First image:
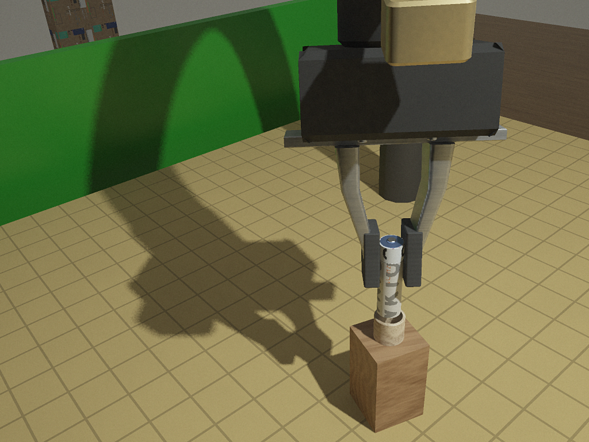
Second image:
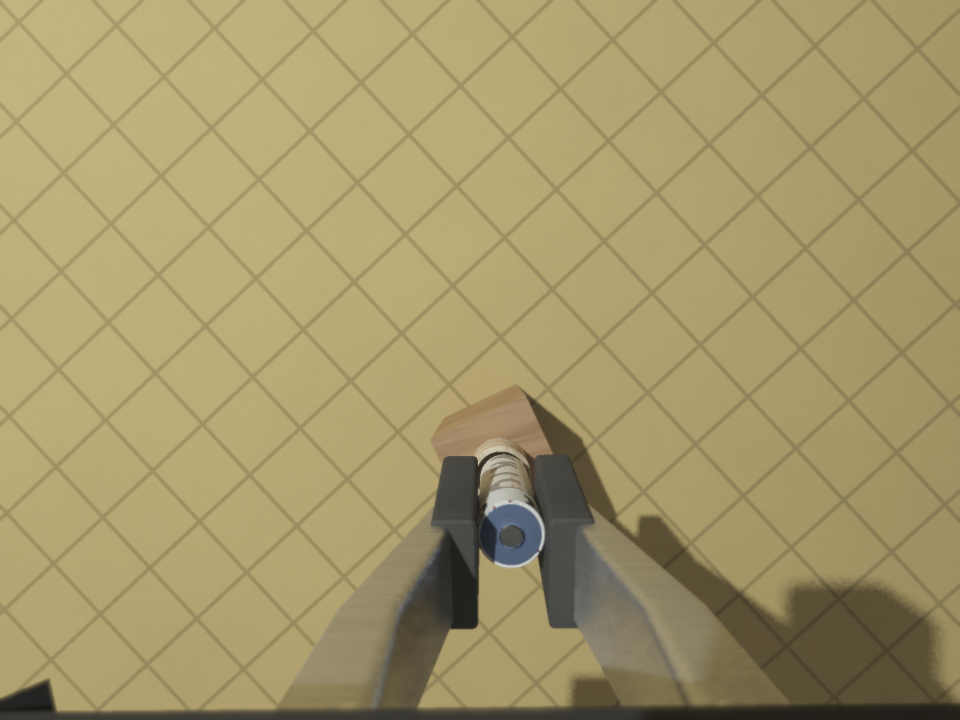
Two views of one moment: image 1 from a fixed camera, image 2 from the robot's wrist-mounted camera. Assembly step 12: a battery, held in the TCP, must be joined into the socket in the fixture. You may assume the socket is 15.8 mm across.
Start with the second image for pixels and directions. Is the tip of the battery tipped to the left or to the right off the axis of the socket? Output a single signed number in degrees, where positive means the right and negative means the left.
0
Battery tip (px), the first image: (388, 310)
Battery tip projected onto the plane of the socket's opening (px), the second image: (503, 475)
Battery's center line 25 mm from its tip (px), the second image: (506, 501)
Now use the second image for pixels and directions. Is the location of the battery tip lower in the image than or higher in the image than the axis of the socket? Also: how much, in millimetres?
0 mm
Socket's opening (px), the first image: (389, 315)
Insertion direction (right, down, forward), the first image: [0.05, 0.85, 0.52]
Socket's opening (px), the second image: (501, 476)
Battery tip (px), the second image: (503, 477)
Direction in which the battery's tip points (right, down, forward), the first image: [0.05, 0.85, 0.52]
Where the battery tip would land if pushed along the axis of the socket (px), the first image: (388, 315)
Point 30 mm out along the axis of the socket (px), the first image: (391, 275)
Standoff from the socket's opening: 4 mm
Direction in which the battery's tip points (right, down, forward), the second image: [0.02, -0.02, 1.00]
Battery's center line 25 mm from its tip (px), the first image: (390, 277)
